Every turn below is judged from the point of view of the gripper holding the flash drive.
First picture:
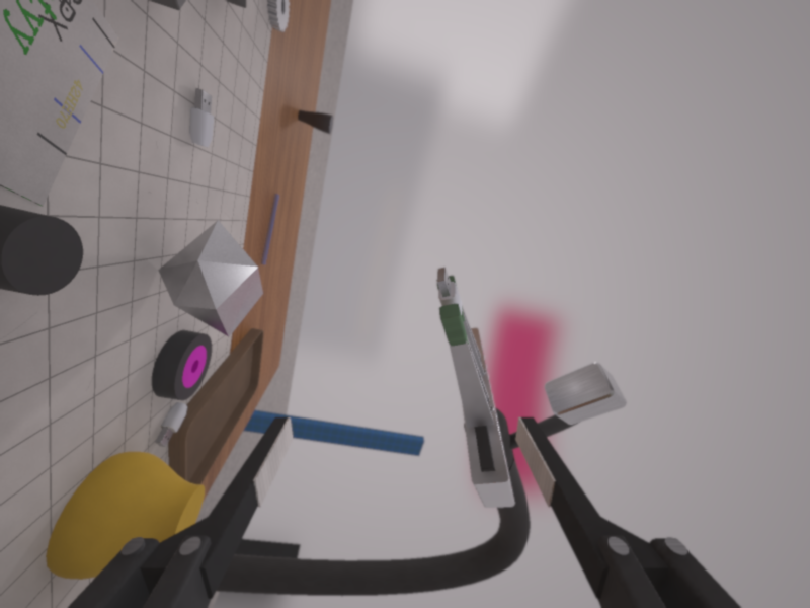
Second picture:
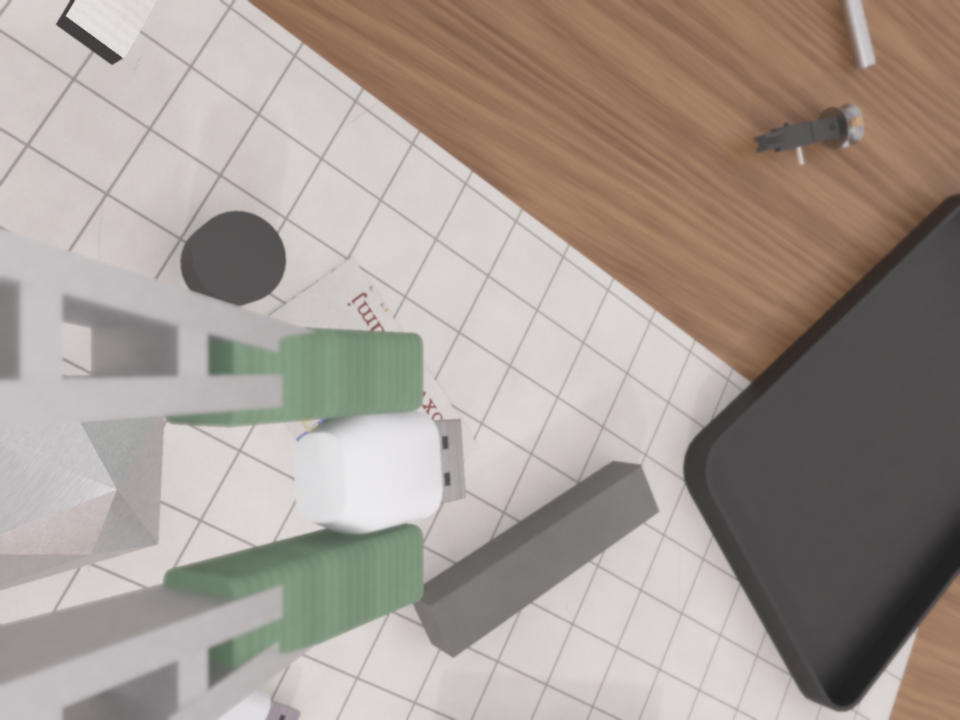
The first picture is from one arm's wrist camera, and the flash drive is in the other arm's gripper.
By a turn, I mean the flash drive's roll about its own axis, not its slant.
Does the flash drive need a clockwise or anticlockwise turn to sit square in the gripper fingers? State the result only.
Clockwise

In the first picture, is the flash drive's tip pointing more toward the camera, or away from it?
Toward

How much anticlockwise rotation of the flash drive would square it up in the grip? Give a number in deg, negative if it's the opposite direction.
-5
